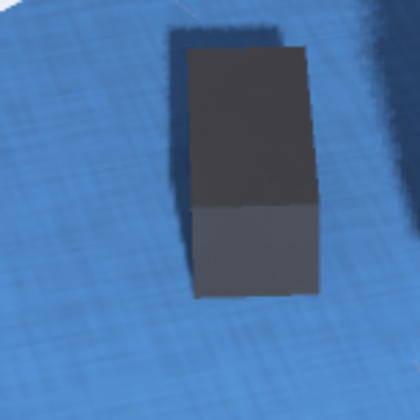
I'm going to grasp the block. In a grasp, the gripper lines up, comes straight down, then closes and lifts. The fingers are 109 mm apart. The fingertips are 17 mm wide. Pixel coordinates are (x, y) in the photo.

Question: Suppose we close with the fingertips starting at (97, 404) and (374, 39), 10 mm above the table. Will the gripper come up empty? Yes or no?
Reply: No
